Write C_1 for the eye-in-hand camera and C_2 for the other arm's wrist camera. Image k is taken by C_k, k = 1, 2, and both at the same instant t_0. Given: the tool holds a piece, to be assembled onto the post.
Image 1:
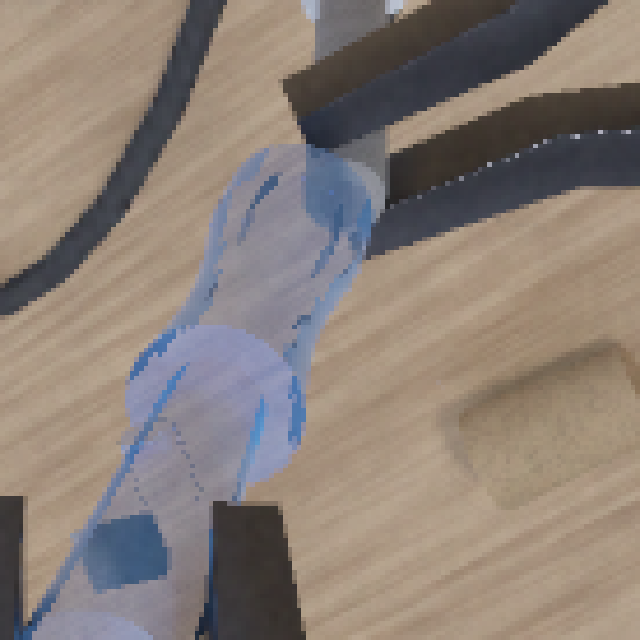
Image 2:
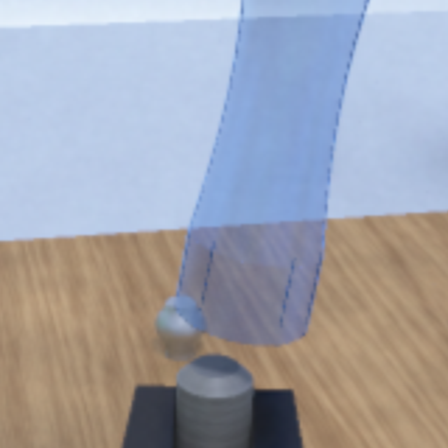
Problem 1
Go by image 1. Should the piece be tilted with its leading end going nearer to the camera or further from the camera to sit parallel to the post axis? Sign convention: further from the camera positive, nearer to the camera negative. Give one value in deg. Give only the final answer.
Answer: -6.5
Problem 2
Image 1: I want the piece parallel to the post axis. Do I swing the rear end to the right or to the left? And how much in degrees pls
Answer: 6.9° right
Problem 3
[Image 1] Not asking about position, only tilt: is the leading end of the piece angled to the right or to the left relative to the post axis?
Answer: right
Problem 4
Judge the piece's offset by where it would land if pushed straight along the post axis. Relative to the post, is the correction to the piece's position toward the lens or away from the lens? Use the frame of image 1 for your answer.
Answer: Away from the lens
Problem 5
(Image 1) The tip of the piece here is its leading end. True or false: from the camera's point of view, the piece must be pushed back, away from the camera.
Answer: True
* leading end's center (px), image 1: [298, 212]
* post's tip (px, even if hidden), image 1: [344, 204]
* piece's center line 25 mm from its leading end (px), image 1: [256, 310]
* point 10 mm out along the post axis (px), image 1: [342, 251]
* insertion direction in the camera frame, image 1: [0.14, -0.45, 0.88]
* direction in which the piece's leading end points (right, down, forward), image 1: [0.26, -0.34, 0.90]
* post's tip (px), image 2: [215, 365]
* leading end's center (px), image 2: [240, 317]
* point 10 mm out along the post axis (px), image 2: [217, 283]
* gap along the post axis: 4.1 mm
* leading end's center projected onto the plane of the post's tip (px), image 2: [239, 350]
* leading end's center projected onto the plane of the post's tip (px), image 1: [299, 193]
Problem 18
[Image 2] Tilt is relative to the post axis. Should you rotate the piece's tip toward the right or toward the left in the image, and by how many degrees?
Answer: Toward the right, 8.7°
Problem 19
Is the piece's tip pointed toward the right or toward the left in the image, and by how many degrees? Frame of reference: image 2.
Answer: Toward the left, 8.7°
